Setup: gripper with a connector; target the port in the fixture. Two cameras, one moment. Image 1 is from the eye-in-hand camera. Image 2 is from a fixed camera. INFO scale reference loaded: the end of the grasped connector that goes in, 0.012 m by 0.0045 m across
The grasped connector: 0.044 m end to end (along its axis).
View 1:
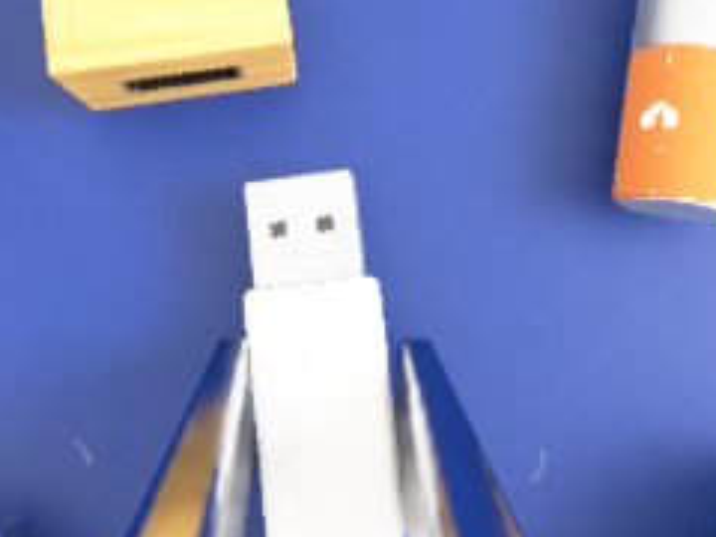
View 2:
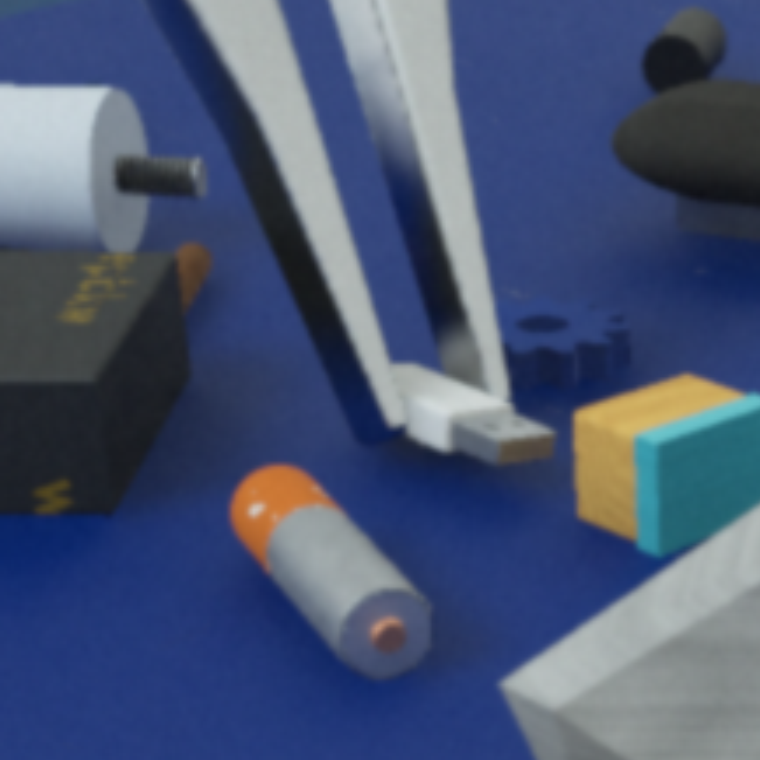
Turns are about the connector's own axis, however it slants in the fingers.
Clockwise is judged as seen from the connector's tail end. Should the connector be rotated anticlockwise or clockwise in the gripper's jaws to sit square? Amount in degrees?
clockwise, 9°
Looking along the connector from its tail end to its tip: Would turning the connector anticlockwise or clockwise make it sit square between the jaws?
clockwise
